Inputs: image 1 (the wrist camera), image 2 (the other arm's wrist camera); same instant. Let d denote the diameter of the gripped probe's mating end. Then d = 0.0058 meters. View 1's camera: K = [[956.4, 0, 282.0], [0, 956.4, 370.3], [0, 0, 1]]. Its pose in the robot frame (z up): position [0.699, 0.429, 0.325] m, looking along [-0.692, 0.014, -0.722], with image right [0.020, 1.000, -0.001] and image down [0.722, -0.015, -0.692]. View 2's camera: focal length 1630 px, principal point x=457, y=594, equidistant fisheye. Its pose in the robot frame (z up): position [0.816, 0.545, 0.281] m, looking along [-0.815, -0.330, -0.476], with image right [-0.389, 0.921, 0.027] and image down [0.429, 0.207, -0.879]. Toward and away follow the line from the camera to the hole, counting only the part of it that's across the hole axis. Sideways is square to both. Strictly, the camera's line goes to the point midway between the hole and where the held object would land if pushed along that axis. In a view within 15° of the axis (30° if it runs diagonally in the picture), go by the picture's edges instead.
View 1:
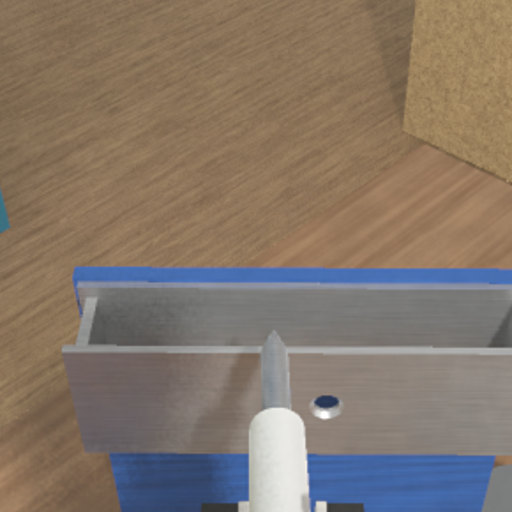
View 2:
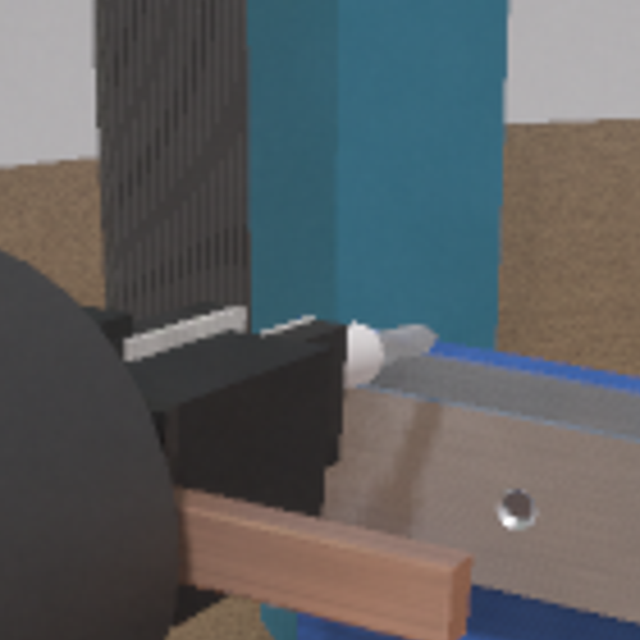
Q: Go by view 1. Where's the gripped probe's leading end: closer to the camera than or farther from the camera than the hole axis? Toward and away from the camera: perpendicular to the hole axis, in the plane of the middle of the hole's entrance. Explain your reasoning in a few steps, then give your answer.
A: View 1: tip at x=273, y=331, hole at x=326, y=406
View 2: tip at x=435, y=336, hole at x=516, y=508
Let g be the gap along the axis, d the offset away from view 1's camera, and s the offset to the right in view 1
s ≈ -12.5 mm
In view 1 it looks -16.9 mm out along the axis: 0.75 g + 0.66 d + 0.02 s = -16.9
In view 2 it looks -34.0 mm across the axis (down is positive): 0.63 d + 0.78 s = -34.0
Solving: g = 11.7 mm, d = -38.5 mm
=> closer

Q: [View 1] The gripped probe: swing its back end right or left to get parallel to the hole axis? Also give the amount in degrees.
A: left, 2 degrees

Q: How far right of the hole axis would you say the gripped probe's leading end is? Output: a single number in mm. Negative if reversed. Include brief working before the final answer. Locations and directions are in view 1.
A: Tip at x=273, y=331, hole at x=326, y=406
Gap along the axis ≈ 12.0 mm
Pushed straight in, it lands at x=274, y=295
Its miss has a component of 51.2 px left
Scale that way ≈ 4.1 px/mm
Offset = 51.2 / 4.1 = 12.5 mm
=> -12.5

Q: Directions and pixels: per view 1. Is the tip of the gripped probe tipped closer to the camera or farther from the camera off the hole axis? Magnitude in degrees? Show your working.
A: If it were straight, the gripped probe would be seen about 44° from end-on
It's seen about 31° from end-on
Its back end leans 44 - 31 = 13° closer to the camera, so its tip points farther from the camera
=> farther, 13 degrees

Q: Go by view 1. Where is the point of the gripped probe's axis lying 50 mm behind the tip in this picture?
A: x=278, y=477

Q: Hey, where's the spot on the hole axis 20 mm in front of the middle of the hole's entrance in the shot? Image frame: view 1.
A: x=328, y=468

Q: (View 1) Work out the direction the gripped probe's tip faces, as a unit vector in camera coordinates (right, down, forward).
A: [-0.02, -0.55, 0.83]

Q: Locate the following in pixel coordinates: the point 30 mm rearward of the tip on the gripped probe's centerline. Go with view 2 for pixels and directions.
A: x=369, y=350

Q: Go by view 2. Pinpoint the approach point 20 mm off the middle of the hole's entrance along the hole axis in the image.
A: x=476, y=548

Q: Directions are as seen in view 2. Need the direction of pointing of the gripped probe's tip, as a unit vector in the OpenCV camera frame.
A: [0.37, -0.23, 0.90]

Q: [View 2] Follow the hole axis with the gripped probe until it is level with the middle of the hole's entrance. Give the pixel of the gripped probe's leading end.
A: x=461, y=318
